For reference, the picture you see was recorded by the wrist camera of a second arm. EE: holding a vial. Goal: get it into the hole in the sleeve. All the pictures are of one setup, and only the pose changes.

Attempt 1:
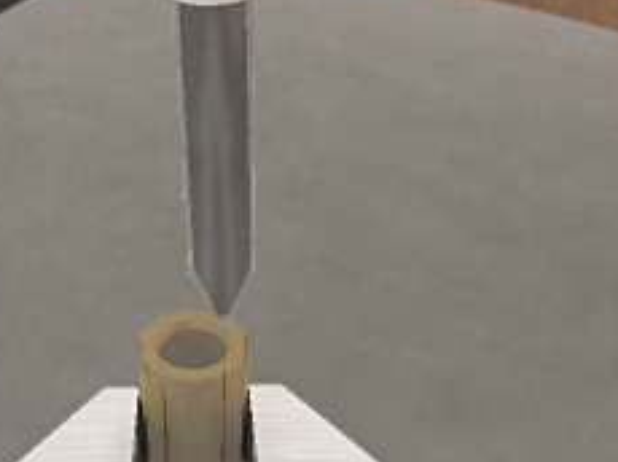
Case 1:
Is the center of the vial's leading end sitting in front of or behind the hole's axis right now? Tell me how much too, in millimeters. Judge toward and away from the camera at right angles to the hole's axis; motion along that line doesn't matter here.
In front, 1.5 mm
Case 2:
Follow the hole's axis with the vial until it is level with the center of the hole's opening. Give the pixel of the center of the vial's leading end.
[223, 350]
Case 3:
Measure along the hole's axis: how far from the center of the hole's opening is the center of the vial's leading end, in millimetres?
5.9 mm

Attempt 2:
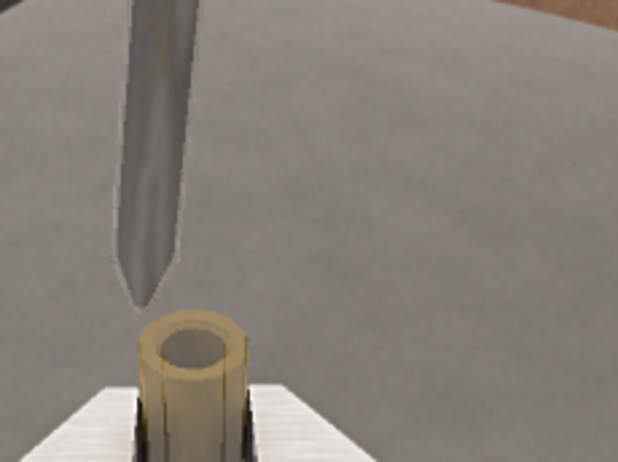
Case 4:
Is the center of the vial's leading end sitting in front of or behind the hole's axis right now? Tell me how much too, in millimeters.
In front, 2.8 mm
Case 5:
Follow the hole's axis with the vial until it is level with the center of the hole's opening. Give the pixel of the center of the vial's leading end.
[143, 358]
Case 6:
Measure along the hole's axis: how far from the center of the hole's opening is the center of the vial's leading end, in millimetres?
8.3 mm

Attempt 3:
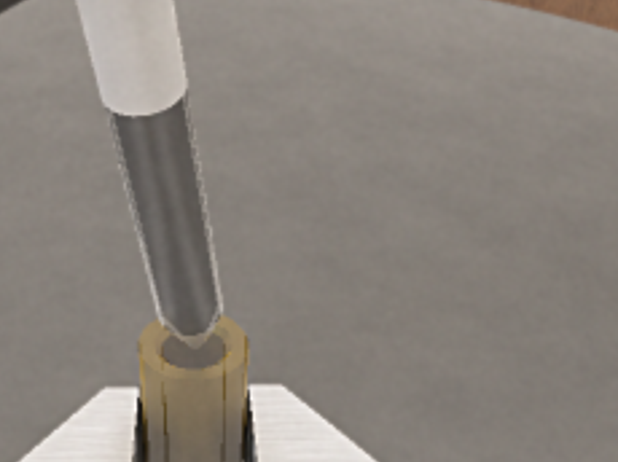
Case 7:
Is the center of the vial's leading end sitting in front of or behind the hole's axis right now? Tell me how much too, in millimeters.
In front, 1.9 mm
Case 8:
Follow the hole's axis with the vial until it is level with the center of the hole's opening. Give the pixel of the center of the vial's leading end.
[196, 352]
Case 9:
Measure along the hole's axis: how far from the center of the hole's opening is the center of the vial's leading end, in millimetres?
1.7 mm

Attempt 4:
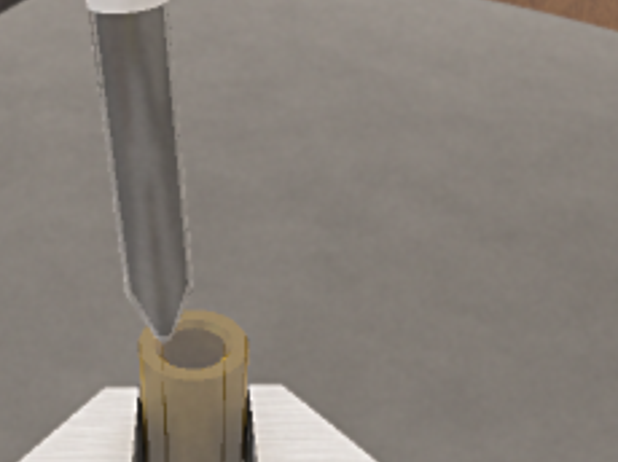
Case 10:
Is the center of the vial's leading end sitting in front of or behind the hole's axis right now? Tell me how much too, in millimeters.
In front, 5.6 mm
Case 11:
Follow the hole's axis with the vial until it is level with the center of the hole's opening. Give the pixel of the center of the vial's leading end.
[165, 371]
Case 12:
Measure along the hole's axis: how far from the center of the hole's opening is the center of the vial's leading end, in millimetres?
5.8 mm

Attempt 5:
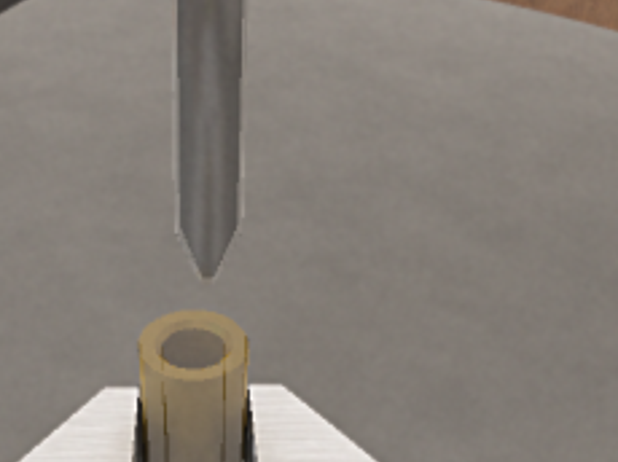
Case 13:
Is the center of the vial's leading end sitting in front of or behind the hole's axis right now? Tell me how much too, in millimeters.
0.0 mm
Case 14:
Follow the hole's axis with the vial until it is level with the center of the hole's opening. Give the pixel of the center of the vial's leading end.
[207, 343]
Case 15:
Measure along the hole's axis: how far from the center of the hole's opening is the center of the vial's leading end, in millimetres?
10.7 mm

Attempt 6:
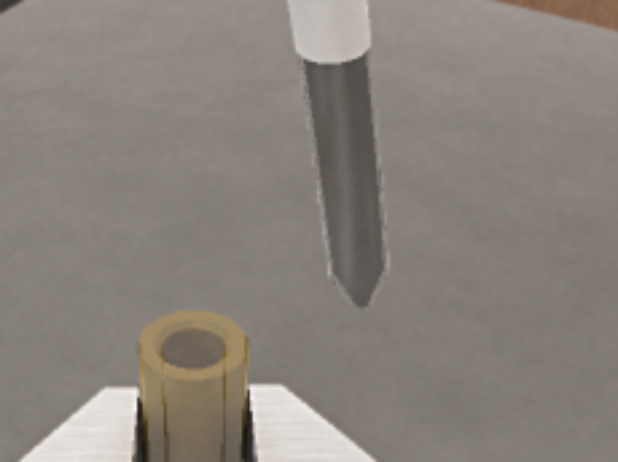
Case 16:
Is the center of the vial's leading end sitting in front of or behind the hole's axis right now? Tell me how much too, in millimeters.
Behind, 10.4 mm
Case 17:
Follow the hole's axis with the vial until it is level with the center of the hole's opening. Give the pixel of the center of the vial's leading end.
[361, 309]
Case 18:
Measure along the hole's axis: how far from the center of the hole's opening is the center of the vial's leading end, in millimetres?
0.4 mm
